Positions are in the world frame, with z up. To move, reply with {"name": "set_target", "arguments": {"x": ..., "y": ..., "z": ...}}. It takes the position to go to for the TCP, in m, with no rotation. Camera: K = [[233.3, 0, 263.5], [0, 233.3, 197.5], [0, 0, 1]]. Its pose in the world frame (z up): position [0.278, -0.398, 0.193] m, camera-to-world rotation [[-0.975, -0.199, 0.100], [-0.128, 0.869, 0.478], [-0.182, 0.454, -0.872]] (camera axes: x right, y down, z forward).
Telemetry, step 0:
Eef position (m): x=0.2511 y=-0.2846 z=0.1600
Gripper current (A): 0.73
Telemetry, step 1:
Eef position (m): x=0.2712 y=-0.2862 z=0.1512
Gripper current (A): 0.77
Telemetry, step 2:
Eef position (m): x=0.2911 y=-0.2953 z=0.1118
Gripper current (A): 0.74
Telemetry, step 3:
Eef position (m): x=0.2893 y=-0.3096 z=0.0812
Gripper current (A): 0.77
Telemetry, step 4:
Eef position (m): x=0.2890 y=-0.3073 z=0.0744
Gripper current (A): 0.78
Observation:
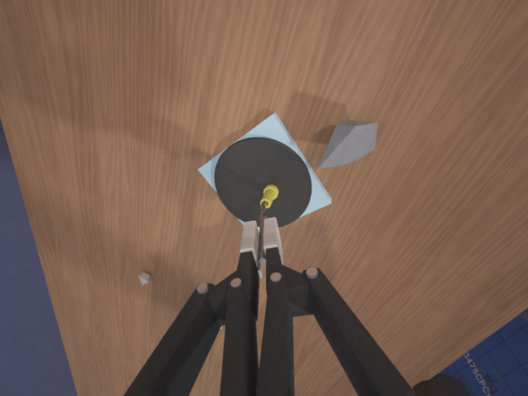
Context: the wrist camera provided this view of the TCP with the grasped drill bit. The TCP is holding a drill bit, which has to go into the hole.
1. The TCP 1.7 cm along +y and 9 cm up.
{"name": "set_target", "arguments": {"x": 0.2890, "y": -0.2903, "z": 0.1644}}

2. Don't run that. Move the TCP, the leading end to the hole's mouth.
{"name": "set_target", "arguments": {"x": 0.2878, "y": -0.3044, "z": 0.0705}}

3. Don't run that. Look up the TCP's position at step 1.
x=0.2712 y=-0.2862 z=0.1512
